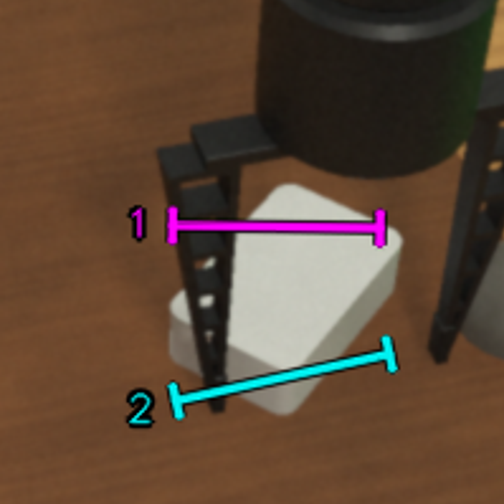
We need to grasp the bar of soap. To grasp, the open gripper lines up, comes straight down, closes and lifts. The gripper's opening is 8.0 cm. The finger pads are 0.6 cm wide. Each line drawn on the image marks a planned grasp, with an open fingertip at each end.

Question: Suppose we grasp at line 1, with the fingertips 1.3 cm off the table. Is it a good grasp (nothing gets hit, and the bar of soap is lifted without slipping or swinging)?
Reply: No.
